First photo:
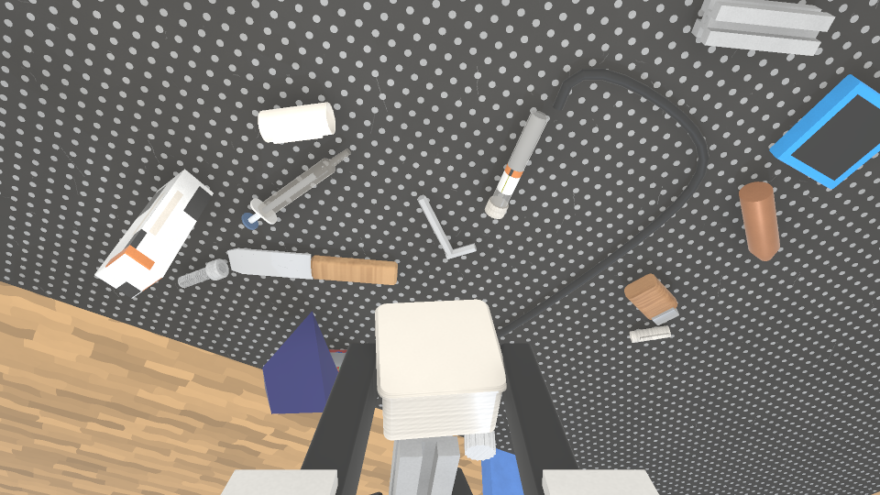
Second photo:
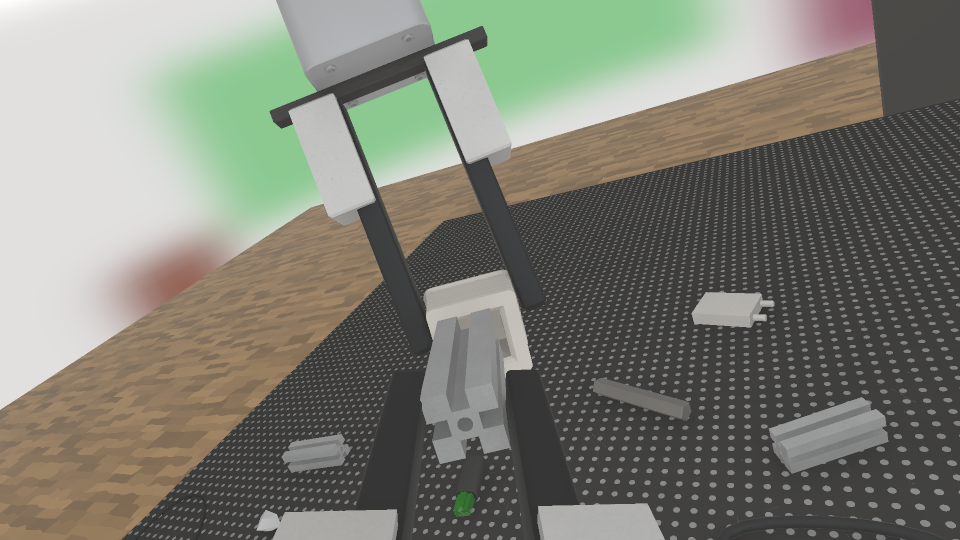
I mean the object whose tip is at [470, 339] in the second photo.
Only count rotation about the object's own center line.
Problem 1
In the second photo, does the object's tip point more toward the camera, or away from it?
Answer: away

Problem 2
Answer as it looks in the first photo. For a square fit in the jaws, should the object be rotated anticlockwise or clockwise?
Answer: anticlockwise

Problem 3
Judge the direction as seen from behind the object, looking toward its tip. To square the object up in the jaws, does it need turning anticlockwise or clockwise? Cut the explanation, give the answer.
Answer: clockwise

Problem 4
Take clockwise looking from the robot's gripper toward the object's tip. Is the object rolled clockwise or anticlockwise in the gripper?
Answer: anticlockwise
